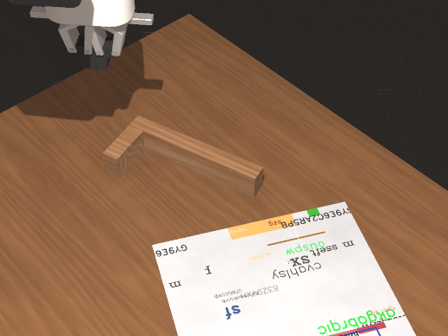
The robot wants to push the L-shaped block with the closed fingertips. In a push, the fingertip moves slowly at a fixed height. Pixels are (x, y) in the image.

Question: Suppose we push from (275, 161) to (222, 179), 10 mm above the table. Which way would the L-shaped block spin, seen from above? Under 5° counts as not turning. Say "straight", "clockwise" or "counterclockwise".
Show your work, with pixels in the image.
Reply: In the image, it goes mostly left.
The center of mass is at (177, 154).
The push's line passes below the center of mass.
Pushing left, below the center of mass, turns it clockwise.
Answer: clockwise
